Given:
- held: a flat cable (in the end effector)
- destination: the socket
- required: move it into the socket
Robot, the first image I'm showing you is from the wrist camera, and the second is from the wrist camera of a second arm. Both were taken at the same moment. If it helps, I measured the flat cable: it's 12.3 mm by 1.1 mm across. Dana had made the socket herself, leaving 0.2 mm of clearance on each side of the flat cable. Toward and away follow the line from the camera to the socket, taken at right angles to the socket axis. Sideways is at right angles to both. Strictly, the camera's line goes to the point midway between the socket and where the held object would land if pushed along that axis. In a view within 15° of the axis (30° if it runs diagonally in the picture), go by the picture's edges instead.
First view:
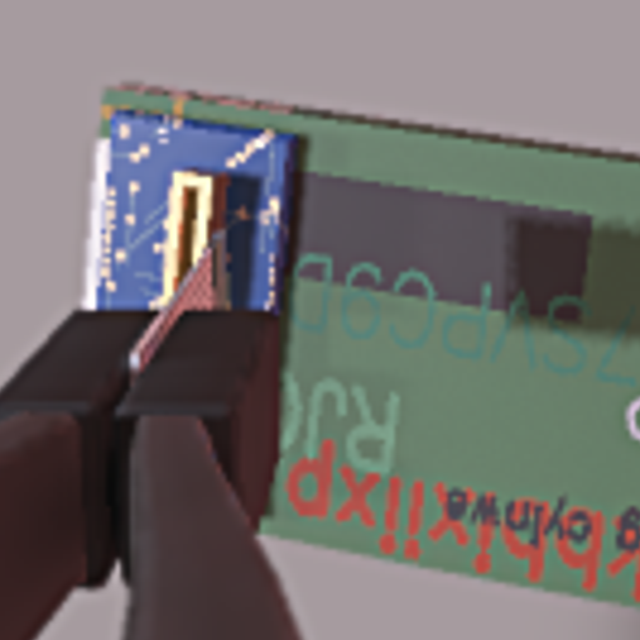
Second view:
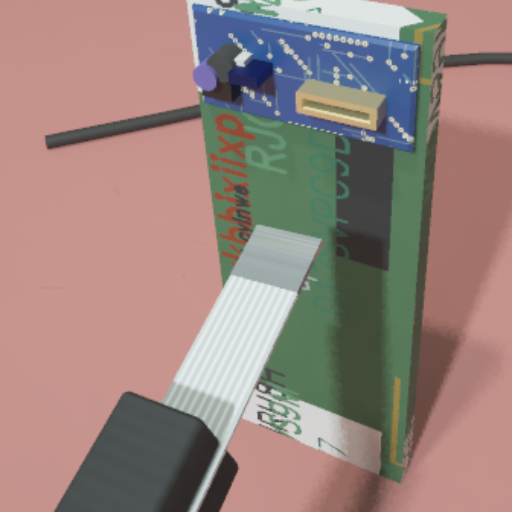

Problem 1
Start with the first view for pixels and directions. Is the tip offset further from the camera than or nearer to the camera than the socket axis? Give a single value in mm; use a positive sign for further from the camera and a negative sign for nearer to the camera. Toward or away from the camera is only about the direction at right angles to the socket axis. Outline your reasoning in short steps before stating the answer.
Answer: The first view: tip at (222, 291), socket at (186, 244)
The second view: tip at (289, 233), socket at (335, 110)
Let g be the gap along the axis, d the offset away from the first view's camera, and s the offset downward in the first view
s ≈ 6.0 mm
In the first view it looks -1.7 mm out along the axis: 0.41 g + 0.91 d - 0.03 s = -1.7
In the second view it looks 21.0 mm out along the axis: 0.64 g - 0.38 d + 0.67 s = 21.0
Solving: g = 20.1 mm, d = -10.7 mm
So: -10.7
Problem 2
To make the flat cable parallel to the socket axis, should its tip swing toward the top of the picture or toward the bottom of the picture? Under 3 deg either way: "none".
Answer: Down
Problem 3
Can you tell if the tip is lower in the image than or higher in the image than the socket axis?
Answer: Lower
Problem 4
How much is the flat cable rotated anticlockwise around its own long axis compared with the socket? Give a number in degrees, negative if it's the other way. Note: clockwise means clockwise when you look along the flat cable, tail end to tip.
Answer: 6
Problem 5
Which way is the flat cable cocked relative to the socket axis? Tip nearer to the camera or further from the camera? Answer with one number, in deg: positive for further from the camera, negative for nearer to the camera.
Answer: 13
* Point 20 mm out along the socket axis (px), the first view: (109, 272)
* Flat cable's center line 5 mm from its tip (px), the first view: (216, 302)
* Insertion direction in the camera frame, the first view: [0.26, -0.08, 0.96]
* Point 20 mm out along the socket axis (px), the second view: (286, 174)
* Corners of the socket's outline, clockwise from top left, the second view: (303, 100), (368, 114), (368, 122), (303, 107)
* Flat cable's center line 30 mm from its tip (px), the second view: (202, 406)
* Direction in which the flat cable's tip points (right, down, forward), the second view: [0.38, -0.69, 0.62]
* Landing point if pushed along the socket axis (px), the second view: (336, 165)
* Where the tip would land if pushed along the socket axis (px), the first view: (290, 261)
